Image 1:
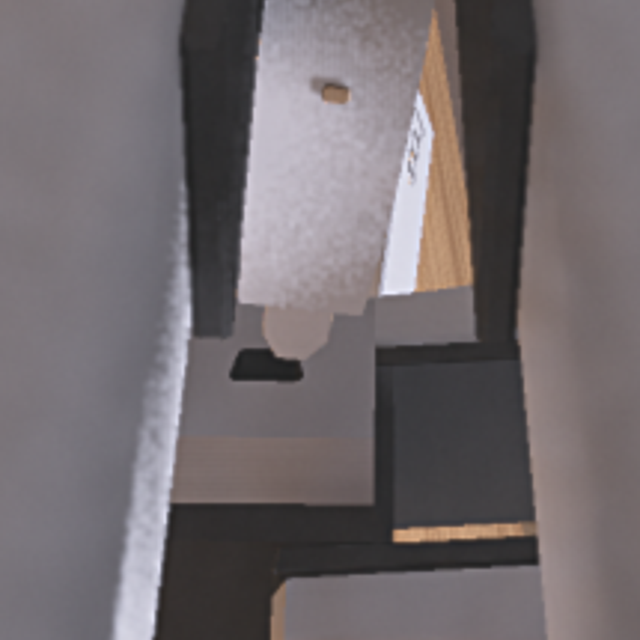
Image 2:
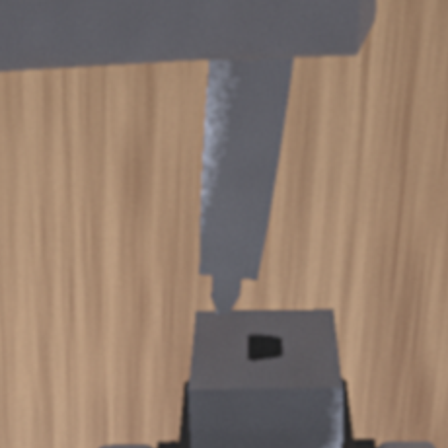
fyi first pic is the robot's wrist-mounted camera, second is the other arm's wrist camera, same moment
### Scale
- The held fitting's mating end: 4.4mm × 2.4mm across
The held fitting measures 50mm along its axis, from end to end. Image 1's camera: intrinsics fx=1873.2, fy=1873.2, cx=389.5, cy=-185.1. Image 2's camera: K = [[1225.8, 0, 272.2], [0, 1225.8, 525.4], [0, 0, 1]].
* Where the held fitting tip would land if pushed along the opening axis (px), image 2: (225, 357)
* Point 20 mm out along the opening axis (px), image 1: (262, 131)
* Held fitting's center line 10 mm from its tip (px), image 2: (235, 196)
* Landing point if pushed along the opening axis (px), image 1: (292, 403)
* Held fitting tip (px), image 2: (223, 308)
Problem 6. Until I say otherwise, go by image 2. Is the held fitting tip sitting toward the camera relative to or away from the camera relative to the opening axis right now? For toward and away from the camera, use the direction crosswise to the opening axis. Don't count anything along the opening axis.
Toward
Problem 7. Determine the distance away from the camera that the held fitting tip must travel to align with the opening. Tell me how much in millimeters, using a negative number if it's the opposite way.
1.8
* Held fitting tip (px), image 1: (291, 353)
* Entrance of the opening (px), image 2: (265, 346)
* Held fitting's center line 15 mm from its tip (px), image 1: (322, 157)
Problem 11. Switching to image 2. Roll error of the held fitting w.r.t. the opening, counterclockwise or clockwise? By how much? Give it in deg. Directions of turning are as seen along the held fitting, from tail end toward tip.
0°
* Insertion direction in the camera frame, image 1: [-0.02, 0.87, 0.50]
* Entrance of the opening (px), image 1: (267, 364)
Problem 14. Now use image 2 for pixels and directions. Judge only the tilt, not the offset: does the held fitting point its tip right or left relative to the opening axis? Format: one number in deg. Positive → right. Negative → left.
-7
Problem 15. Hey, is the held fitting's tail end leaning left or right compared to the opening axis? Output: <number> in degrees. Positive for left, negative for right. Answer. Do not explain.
-7
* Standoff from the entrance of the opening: 4.5 mm
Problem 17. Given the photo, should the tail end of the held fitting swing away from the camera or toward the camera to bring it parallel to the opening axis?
Away
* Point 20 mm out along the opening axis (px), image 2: (262, 109)
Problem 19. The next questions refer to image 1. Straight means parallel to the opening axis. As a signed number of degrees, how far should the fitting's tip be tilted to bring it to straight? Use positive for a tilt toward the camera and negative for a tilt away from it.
-7°
